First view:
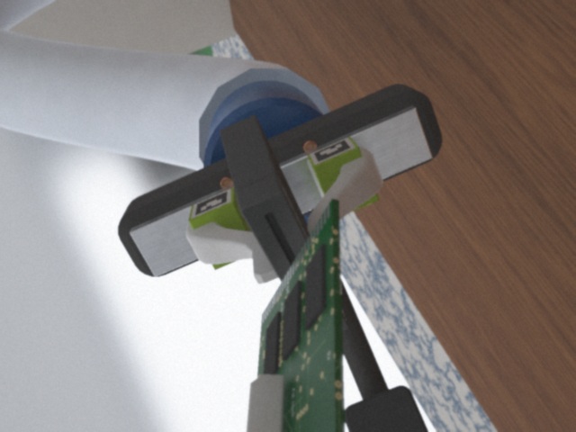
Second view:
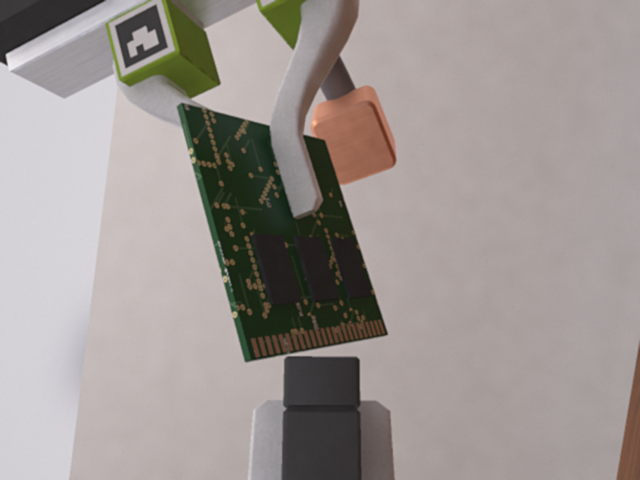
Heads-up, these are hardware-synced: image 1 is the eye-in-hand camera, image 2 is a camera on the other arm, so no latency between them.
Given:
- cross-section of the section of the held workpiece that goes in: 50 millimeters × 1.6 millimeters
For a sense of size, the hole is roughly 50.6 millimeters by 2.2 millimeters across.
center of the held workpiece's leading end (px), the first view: [295, 263]
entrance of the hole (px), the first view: [301, 277]
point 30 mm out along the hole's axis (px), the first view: [333, 370]
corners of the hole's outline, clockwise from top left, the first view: [263, 215], [272, 211], [332, 326], [325, 329]
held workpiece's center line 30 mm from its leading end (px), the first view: [291, 381]
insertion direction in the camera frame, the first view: [-0.22, -0.63, 0.74]
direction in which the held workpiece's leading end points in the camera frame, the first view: [0.04, -0.76, 0.65]
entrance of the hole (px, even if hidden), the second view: [321, 376]
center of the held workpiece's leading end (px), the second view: [327, 346]
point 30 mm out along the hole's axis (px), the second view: [322, 227]
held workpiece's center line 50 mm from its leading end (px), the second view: [264, 139]
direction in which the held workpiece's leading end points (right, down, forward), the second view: [0.29, 0.93, -0.24]
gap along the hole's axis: 7.6 mm
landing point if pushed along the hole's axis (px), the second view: [326, 382]
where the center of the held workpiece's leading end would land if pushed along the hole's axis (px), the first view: [288, 242]
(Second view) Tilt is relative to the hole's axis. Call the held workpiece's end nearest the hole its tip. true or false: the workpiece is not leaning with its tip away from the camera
false
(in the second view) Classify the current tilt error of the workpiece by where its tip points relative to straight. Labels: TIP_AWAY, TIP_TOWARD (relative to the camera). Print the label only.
TIP_AWAY
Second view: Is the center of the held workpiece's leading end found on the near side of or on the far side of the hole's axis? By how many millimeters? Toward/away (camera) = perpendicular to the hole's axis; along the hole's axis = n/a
far side, 13.7 mm
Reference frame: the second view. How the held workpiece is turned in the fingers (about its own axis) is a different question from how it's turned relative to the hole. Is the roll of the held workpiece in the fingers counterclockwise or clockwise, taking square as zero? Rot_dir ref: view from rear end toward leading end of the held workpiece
clockwise
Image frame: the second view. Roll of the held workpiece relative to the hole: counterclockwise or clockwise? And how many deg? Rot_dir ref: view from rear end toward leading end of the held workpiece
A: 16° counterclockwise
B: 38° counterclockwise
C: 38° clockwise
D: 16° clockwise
C
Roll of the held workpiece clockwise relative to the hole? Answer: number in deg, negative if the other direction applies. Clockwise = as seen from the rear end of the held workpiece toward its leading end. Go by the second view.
+38
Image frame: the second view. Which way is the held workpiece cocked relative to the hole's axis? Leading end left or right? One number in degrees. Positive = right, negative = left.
+17
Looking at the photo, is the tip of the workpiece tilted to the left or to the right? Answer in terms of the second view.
To the right.
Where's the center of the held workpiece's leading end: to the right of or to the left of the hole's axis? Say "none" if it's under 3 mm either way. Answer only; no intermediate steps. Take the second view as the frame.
none
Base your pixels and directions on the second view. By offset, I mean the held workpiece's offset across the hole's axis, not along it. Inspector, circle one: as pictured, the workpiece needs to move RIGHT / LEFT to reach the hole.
Left
